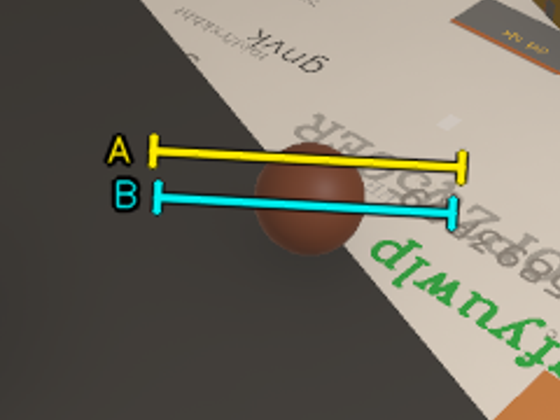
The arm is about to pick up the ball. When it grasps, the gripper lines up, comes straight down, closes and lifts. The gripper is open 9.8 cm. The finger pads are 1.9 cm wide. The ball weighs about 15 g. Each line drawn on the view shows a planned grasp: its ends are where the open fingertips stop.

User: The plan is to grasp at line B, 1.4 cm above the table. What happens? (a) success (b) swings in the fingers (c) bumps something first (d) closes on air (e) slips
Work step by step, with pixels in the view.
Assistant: Open fingertips: (157, 197) and (452, 213)
Way in: clear.
The fingers overlap it by 2.3 cm from their tips.
Width at the pads: 3.6 cm
Once gripped, the pads press on it head-on.
Weight: about 15 g
Center of mass: (310, 199), 0.2 cm horizontally from the middle of where it's gripped
The pads can hold that.
Answer: a
